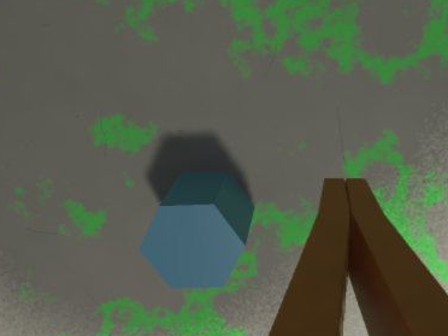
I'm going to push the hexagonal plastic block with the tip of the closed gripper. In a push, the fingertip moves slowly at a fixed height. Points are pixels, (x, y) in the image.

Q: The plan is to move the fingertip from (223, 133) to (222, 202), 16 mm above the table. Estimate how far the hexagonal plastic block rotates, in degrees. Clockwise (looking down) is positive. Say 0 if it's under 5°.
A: 9
